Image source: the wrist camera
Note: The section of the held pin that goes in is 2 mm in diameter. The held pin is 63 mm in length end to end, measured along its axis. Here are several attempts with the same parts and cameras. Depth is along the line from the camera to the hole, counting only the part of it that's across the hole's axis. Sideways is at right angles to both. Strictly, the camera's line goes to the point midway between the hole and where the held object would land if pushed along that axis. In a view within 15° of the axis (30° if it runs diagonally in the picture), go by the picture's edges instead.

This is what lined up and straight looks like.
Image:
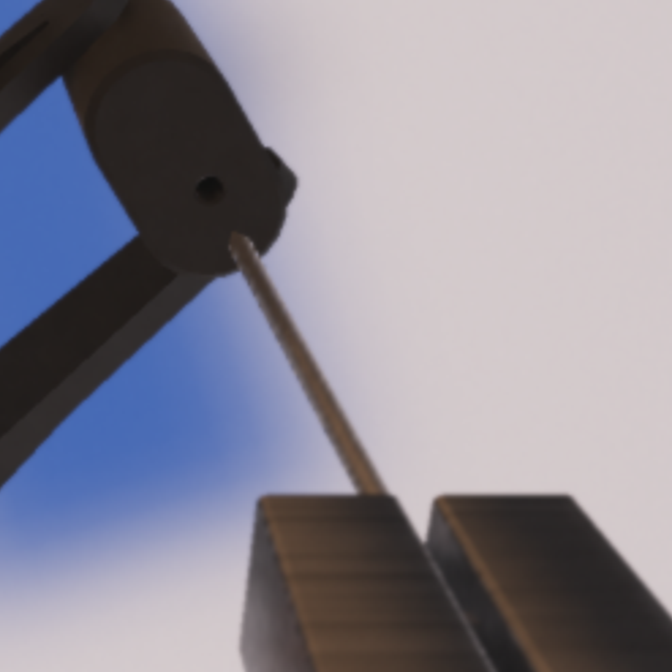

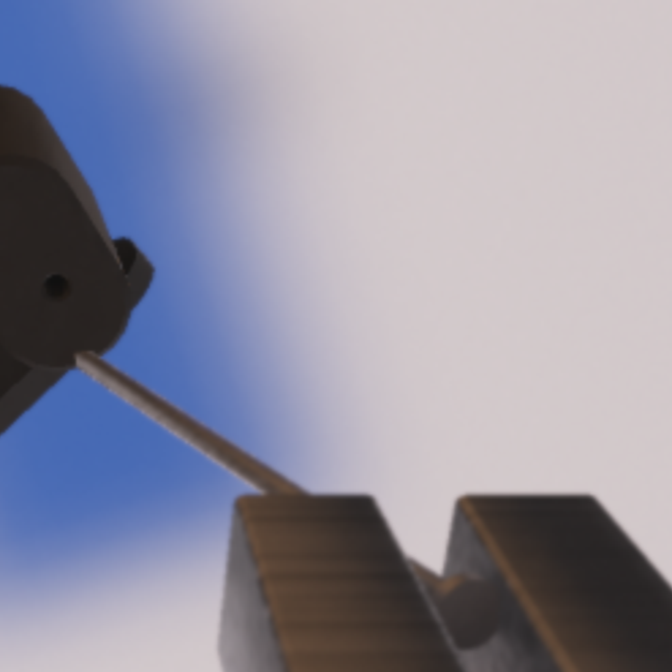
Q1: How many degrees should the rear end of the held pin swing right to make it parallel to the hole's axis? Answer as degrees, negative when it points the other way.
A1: -16
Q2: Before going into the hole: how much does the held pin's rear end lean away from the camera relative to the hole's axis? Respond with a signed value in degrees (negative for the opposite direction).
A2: -7
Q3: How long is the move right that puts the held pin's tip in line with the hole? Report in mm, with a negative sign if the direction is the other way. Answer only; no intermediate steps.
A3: 0
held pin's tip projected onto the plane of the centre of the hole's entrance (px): (56, 287)
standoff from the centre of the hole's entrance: 15 mm

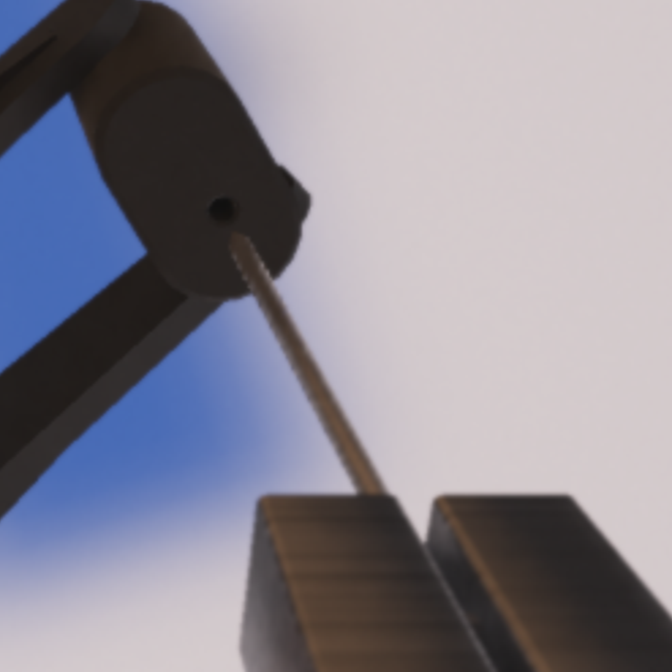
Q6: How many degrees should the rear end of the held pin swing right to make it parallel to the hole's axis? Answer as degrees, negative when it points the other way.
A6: 0
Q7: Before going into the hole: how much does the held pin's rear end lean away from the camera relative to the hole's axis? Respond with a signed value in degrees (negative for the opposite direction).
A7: 0
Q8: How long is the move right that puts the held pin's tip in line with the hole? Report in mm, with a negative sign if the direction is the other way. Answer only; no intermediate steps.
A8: 0
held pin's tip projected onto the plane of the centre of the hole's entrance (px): (221, 211)
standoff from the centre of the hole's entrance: 5 mm

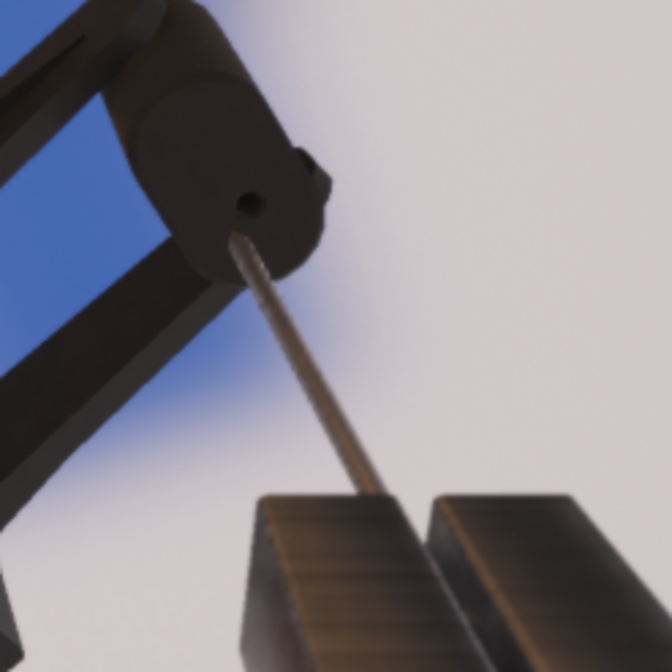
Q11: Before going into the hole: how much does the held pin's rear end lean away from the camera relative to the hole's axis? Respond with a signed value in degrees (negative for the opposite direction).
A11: -3
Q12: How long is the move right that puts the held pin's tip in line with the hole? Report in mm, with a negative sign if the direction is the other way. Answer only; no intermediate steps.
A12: 2
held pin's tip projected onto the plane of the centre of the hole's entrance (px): (205, 176)
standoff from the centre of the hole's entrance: 13 mm

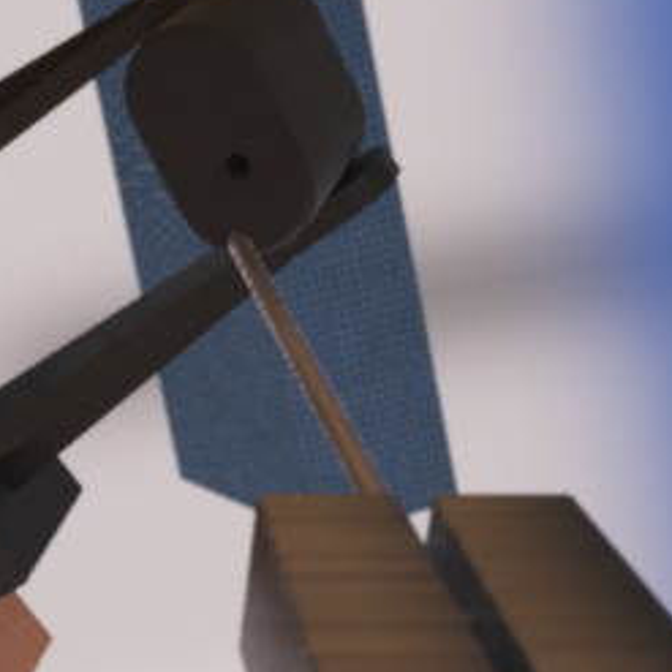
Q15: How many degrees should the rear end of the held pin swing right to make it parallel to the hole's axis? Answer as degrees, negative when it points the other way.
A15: -27
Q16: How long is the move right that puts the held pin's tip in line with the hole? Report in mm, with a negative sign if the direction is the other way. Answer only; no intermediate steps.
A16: -4
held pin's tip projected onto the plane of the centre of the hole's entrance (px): (279, 173)
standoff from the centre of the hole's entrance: 16 mm

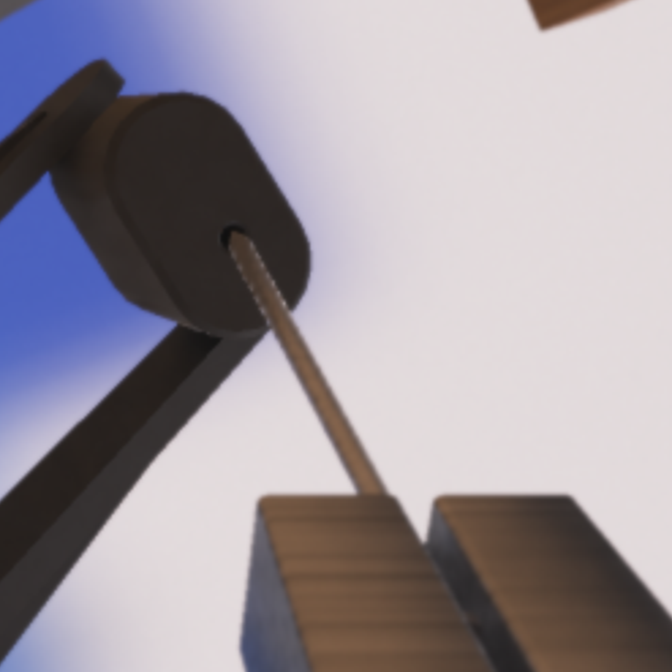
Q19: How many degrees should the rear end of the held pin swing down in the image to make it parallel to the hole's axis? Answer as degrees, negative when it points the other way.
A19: -20
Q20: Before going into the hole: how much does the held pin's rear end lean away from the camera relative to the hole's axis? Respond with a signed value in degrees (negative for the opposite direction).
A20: -2
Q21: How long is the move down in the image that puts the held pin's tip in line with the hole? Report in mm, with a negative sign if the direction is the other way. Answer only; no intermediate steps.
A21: 0
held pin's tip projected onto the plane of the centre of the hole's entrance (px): (212, 229)
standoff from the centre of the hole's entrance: 6 mm

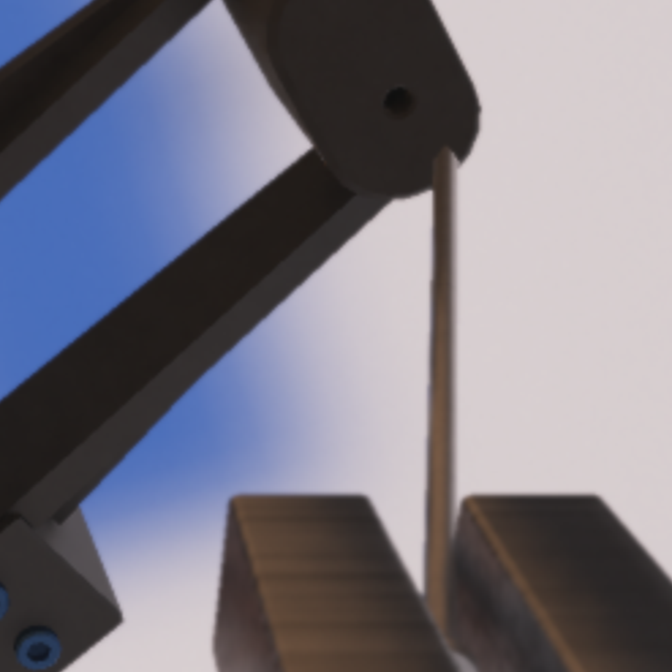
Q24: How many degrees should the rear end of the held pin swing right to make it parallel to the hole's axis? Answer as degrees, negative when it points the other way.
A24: 16
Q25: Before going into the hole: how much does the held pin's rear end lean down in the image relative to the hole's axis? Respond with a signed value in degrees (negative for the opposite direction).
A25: 10
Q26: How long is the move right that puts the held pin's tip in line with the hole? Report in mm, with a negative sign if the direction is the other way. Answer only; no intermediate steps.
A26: -3
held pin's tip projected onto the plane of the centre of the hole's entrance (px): (425, 124)
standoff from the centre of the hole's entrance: 6 mm

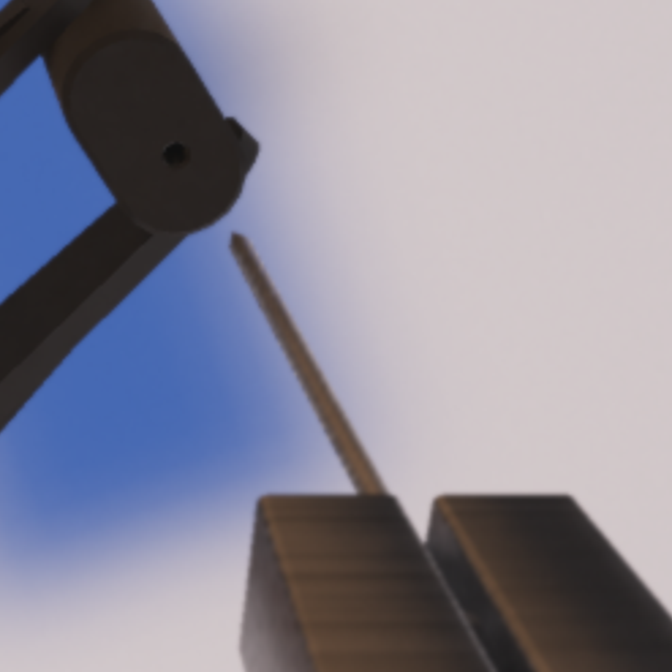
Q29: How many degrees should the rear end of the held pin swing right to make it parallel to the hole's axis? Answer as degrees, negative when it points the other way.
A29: 0
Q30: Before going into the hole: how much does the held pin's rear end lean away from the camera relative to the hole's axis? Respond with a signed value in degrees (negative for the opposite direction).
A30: 0
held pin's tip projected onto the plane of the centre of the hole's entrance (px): (175, 124)
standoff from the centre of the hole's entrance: 30 mm
